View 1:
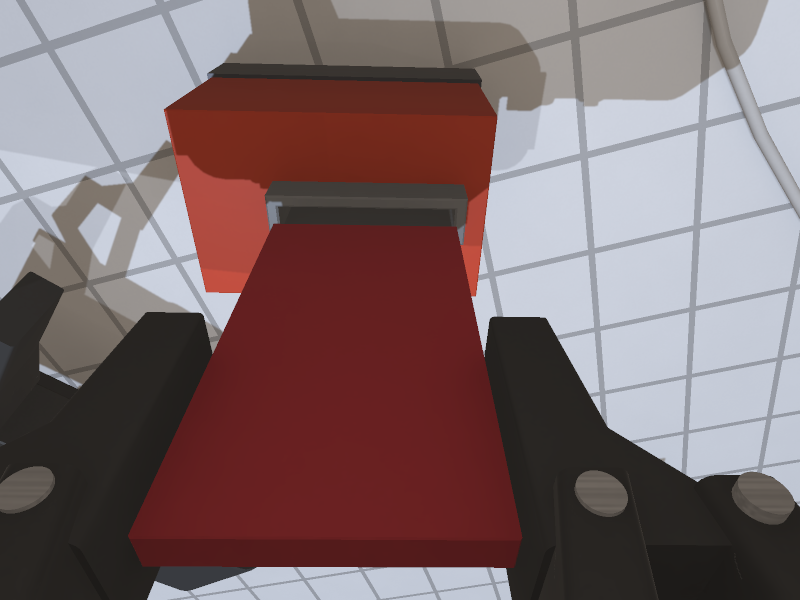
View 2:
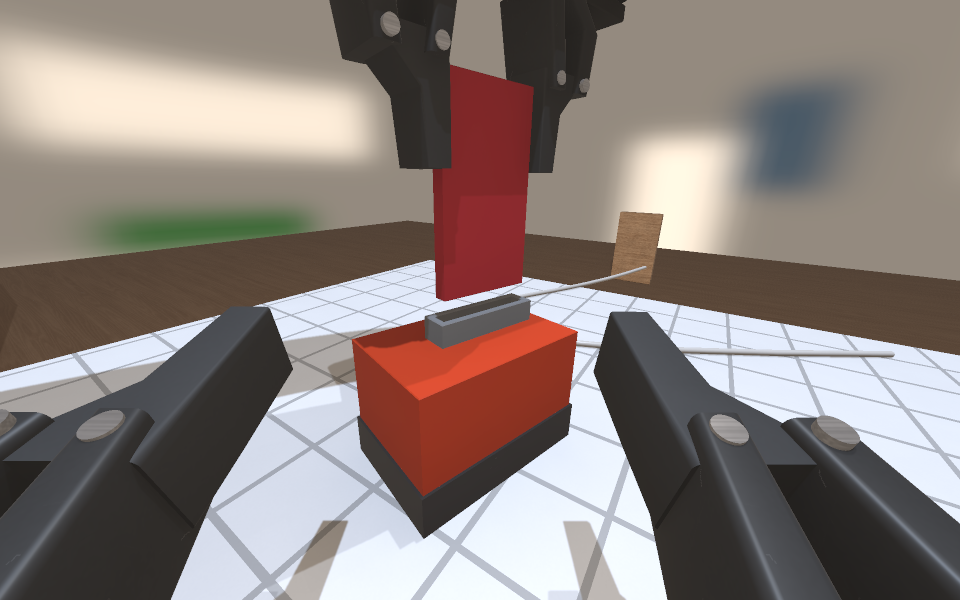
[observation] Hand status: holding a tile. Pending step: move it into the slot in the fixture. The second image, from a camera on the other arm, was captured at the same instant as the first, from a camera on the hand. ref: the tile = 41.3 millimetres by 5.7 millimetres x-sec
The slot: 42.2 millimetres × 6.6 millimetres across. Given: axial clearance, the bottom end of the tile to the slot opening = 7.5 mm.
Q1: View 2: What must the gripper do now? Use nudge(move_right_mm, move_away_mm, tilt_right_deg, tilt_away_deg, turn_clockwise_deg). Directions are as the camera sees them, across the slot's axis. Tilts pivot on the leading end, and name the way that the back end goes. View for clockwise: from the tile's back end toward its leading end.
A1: nudge(-0.1, 0.0, 0, 0, 0)

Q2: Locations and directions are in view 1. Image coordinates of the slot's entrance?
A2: (367, 221)

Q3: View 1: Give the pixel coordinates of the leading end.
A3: (365, 236)

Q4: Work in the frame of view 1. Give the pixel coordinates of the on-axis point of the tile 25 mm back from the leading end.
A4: (358, 296)

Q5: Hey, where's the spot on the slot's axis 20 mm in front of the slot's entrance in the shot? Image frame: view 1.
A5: (362, 263)

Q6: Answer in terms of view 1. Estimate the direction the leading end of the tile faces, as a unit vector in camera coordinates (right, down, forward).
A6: [-0.01, -0.56, 0.83]

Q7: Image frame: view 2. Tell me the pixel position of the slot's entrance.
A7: (481, 306)

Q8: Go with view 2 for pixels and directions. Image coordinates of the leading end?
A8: (482, 289)

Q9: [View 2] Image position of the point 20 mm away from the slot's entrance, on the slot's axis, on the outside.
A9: (482, 259)

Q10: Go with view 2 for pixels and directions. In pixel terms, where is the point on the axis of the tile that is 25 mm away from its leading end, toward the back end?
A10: (483, 228)

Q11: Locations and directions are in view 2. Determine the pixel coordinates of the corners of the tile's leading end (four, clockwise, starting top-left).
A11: (435, 298), (512, 280), (522, 283), (444, 302)

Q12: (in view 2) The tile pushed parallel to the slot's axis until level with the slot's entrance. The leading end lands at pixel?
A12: (481, 307)

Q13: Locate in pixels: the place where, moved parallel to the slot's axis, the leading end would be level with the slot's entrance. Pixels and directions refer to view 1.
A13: (367, 222)
